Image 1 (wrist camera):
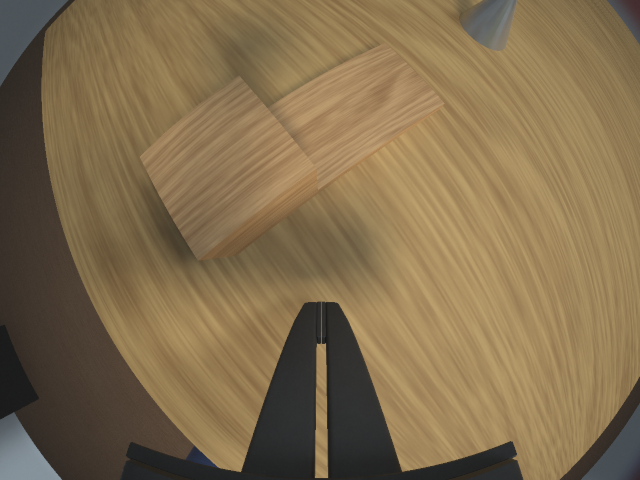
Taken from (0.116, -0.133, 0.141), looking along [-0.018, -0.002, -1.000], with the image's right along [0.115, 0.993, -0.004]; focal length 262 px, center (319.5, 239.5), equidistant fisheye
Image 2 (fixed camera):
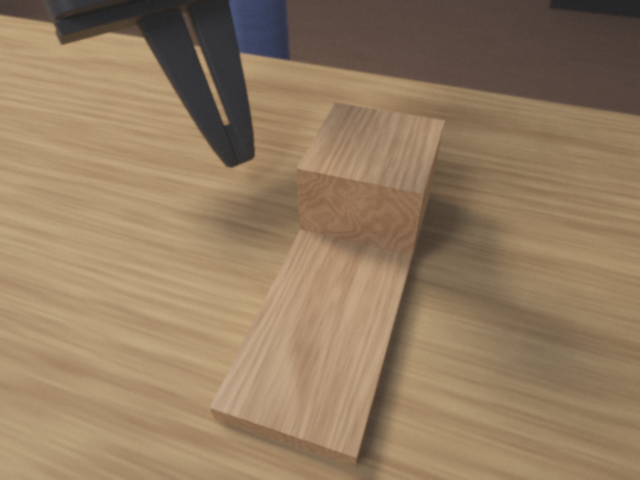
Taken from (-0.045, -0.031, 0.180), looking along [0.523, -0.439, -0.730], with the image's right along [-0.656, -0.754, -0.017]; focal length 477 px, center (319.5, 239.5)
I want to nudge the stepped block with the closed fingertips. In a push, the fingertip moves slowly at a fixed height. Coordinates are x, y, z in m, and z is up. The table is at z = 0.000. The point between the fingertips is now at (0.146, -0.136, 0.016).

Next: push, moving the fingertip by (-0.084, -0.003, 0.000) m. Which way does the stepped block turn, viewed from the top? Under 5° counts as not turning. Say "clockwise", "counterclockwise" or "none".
counterclockwise
